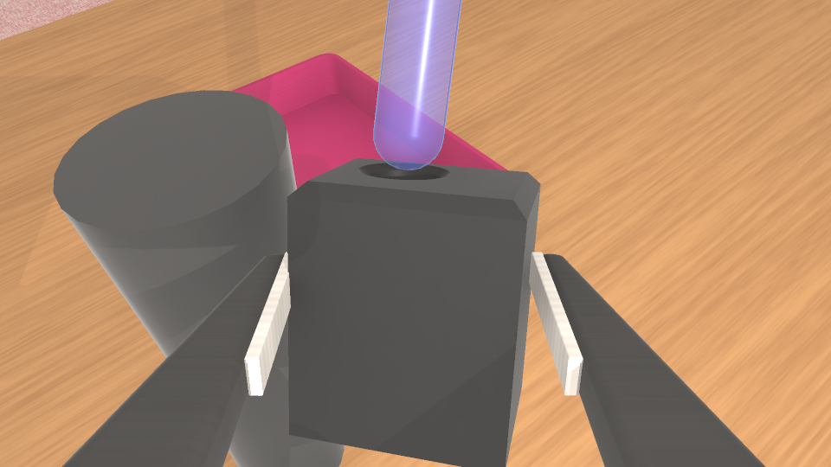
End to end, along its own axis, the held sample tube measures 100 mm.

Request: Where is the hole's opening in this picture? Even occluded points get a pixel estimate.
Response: (404, 170)

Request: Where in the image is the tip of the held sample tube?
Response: (404, 169)

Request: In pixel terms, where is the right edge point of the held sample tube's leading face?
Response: (411, 170)

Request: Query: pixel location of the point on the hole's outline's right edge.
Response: (443, 172)

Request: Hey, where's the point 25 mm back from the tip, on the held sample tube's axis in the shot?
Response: (421, 29)

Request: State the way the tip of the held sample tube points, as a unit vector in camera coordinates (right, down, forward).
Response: [-0.13, 0.98, 0.14]

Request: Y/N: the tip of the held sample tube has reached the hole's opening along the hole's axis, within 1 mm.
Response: Yes

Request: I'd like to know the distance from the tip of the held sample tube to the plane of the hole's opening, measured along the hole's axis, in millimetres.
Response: 0.3 mm

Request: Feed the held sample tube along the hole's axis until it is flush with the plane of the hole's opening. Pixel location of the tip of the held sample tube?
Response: (404, 171)

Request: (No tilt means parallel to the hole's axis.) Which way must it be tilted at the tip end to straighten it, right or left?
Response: right

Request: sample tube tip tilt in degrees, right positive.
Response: -5

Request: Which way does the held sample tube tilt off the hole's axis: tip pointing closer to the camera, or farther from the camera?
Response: Closer

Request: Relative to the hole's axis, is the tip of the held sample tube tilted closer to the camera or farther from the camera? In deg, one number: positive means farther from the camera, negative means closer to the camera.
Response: -7
